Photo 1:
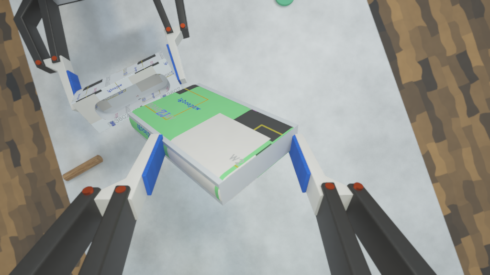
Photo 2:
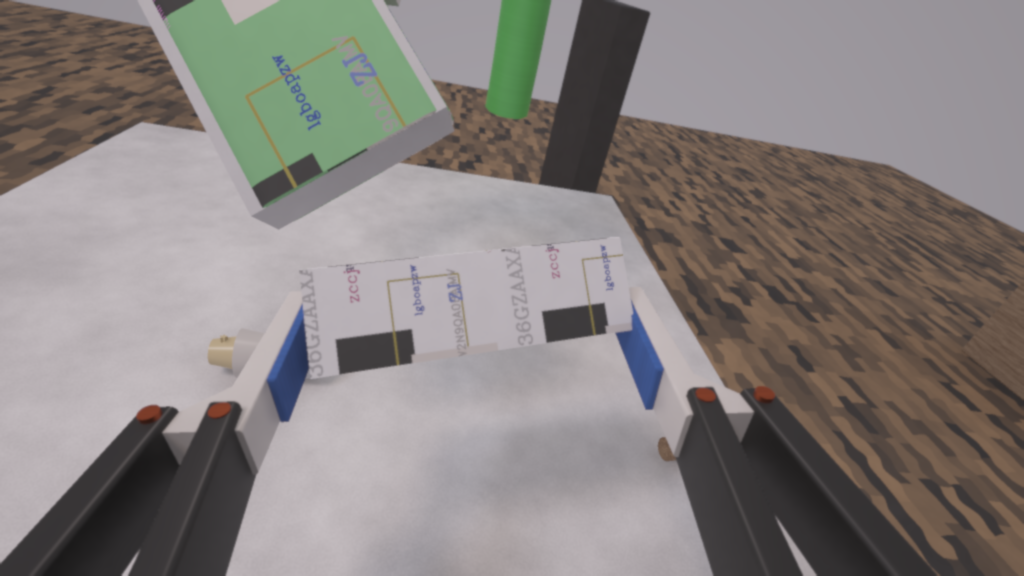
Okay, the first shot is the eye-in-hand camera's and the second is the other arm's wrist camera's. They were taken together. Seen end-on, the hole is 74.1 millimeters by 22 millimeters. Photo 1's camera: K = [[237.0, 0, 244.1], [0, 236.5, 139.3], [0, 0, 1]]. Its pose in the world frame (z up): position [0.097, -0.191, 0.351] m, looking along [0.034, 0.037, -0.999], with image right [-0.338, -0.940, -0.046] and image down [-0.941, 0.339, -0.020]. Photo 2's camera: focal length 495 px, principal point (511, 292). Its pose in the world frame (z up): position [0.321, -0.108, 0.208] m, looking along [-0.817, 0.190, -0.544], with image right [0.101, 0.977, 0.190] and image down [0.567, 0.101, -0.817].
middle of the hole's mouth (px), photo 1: (133, 97)
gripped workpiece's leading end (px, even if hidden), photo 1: (168, 105)
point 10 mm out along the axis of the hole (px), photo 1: (134, 101)
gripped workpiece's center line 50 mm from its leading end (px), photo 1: (202, 125)
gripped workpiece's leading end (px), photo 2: (360, 170)
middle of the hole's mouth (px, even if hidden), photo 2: (458, 264)
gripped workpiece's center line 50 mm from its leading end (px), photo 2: (292, 50)
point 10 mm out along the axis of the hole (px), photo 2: (453, 234)
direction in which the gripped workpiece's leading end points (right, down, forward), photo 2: [0.50, 0.86, -0.11]
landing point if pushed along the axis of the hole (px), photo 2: (373, 277)
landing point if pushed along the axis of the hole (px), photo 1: (163, 90)

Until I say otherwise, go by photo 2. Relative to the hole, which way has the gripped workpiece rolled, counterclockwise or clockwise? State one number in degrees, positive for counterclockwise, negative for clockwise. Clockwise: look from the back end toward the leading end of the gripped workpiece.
-14

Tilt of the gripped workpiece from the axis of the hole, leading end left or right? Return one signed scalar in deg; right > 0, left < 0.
21

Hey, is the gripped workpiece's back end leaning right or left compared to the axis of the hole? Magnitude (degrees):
left, 21 deg

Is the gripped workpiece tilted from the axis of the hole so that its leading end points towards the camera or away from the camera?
towards

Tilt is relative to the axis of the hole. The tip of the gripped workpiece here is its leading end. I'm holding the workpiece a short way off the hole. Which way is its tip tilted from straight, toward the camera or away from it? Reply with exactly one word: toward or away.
toward

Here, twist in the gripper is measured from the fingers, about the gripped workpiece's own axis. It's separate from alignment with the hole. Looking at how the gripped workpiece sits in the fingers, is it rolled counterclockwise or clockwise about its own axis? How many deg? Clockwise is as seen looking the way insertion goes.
counterclockwise, 8 deg

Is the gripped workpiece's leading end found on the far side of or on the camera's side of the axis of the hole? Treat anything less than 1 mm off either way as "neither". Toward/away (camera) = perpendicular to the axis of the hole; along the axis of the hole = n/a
far side

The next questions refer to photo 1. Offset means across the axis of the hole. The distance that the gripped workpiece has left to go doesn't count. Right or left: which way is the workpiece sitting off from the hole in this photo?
right

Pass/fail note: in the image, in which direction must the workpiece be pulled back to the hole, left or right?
Left
